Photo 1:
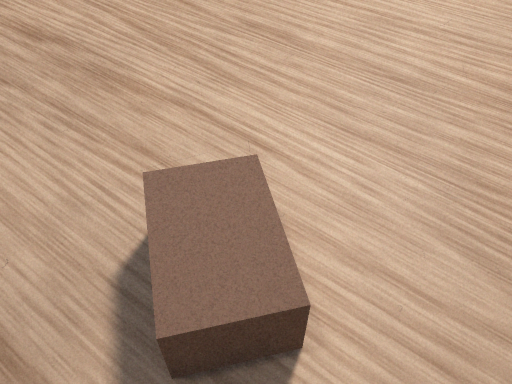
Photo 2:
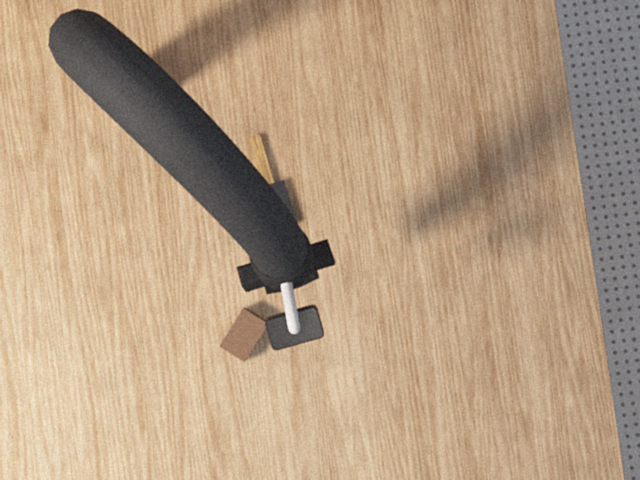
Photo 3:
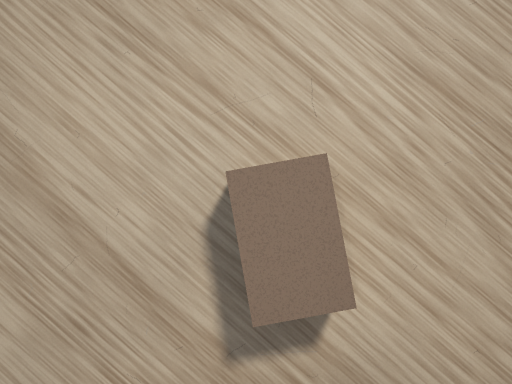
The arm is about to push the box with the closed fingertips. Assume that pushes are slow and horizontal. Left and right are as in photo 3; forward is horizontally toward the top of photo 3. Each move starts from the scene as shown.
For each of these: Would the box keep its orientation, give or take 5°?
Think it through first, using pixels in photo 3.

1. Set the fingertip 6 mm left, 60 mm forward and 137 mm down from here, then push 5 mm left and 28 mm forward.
Center of mass: (287, 236)
Path: (261, 361) to (250, 297)
Looking along the push, its line passes 22 mm left of the center of mass.
Pushing on the left turns it clockwise.
Answer: No

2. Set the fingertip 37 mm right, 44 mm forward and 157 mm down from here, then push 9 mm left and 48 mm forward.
Center of mass: (287, 236)
Path: (346, 379) to (327, 282)
Looking along the push, its line passes 16 mm right of the center of mass.
Pushing on the right turns it counterclockwise.
Answer: No

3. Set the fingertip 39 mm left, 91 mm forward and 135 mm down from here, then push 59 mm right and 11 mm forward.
Center of mass: (287, 236)
Path: (187, 291) to (320, 266)
Looking along the push, its line passes 15 mm right of the center of mass.
Pushing on the right turns it counterclockwise.
Answer: No
